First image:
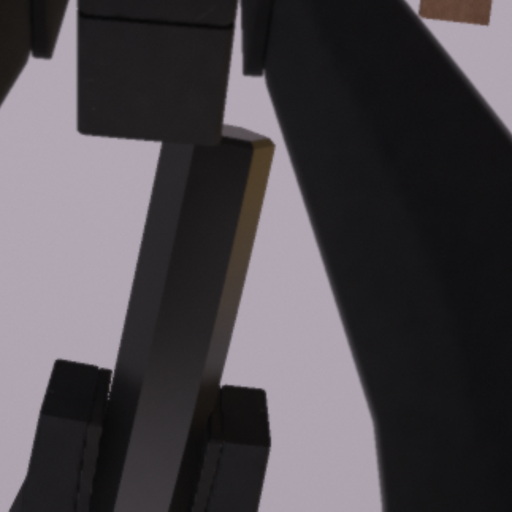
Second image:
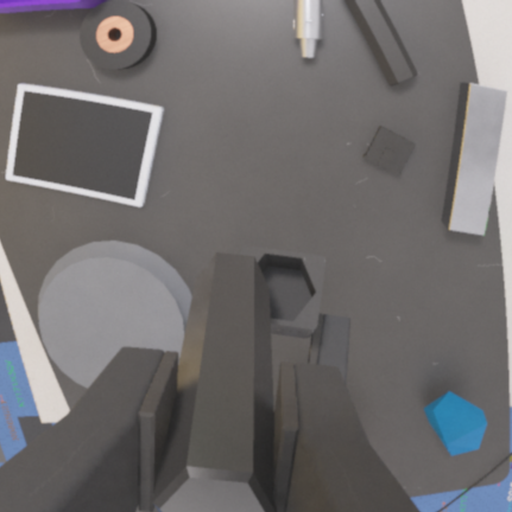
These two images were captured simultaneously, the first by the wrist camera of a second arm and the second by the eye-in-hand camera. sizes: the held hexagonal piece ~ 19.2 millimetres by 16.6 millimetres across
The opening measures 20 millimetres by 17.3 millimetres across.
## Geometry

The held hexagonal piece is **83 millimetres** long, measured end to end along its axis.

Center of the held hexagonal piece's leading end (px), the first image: [222, 129]
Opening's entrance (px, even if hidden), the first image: [152, 100]
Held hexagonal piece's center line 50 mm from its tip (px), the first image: [164, 389]
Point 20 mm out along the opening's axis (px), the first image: [147, 185]
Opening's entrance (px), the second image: [279, 287]
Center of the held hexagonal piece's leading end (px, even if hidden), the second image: [232, 281]
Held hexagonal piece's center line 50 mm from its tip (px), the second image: [224, 390]
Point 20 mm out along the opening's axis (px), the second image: [277, 276]
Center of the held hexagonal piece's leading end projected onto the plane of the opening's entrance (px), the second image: [233, 283]
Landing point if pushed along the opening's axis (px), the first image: [224, 109]
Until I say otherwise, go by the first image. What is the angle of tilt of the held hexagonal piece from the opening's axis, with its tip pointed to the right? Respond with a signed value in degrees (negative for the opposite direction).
6.2
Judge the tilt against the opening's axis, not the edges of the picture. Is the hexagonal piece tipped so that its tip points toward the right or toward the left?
Its tip points toward the right.
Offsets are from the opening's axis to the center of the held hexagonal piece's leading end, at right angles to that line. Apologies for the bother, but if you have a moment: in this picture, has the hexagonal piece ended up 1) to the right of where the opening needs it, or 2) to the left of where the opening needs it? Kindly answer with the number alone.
1
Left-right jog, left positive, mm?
12.1 mm
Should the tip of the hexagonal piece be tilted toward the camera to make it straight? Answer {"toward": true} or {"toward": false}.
{"toward": true}
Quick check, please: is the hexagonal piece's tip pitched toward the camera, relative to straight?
No
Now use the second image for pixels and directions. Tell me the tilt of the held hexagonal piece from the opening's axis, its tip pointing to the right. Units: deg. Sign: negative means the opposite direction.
-2.7
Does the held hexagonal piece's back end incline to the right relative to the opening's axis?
Yes
